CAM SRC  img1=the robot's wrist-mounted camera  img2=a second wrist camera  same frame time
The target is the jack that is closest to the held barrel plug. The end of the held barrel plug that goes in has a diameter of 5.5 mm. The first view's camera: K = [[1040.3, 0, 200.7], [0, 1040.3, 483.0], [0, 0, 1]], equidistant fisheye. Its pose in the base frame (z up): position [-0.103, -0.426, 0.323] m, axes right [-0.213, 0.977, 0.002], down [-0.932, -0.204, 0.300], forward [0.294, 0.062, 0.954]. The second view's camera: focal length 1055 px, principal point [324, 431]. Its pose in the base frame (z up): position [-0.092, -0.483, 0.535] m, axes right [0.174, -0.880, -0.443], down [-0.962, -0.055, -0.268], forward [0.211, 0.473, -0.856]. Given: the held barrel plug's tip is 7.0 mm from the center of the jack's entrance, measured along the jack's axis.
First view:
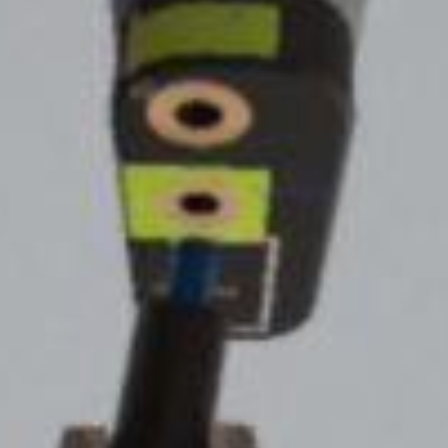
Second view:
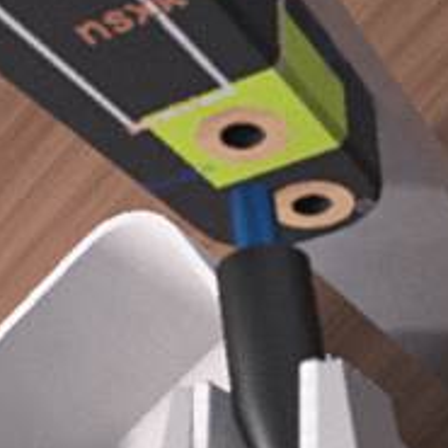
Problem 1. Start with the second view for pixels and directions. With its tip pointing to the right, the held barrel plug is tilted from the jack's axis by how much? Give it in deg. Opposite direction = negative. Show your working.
Tip at [252, 191]
30 mm back along its center line: [284, 414]
If it were straight, that would be at [263, 421]
The difference has a component of 21.3 px to the right
At about 8.86 px/mm, that's 21.3 / 8.86 = 2.4 mm
Its back end leans asin(2.4 / 30) = 5° that way, so its tip points to the left
Final answer: -5
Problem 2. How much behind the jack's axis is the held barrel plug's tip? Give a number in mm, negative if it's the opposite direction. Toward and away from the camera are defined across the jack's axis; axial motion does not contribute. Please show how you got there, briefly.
The second view: tip at [252, 191], jack at [242, 135]
The first view: tip at [196, 242], jack at [199, 203]
Let g be the gap along the axis, d the offset away from the second view's camera, and s the offset to the right in the second view
s ≈ 0.8 mm
In the second view it looks 6.7 mm out along the axis: 0.82 g + 0.57 d = 6.7
In the first view it looks 4.9 mm out along the axis: 0.84 g - 0.49 d - 0.24 s = 4.9
Solving: g = 7.0 mm, d = 1.6 mm
Final answer: +1.6
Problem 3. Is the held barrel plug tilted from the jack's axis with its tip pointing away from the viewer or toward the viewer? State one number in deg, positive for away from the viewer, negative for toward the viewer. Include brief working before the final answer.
If it were straight, the held barrel plug would be seen about 58° from end-on
It's seen about 55° from end-on
Its back end leans 58 - 55 = 3° toward the viewer, so its tip points away from the viewer
Final answer: +3
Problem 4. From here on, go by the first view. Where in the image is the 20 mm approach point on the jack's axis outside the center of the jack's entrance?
[190, 341]
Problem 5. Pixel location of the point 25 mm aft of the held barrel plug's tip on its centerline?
[164, 427]
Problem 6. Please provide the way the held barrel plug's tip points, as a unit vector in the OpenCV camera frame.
[0.15, -0.94, 0.29]
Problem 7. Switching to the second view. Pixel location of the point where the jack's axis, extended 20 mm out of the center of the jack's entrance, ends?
[249, 280]
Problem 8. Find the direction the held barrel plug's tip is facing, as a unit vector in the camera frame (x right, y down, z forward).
[-0.15, -0.92, 0.37]
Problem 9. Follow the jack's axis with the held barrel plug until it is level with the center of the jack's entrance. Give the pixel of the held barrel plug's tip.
[249, 143]
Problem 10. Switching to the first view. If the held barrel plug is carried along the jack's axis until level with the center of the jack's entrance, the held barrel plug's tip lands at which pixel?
[199, 196]
